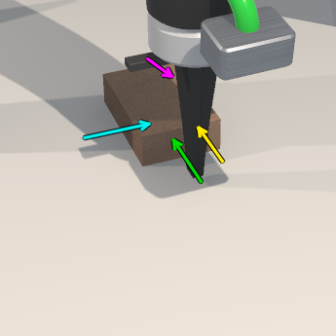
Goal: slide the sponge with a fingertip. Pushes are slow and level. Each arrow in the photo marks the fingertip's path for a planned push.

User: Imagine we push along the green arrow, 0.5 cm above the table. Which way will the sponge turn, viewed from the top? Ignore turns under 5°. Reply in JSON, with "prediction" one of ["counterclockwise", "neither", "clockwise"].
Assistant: {"prediction": "neither"}
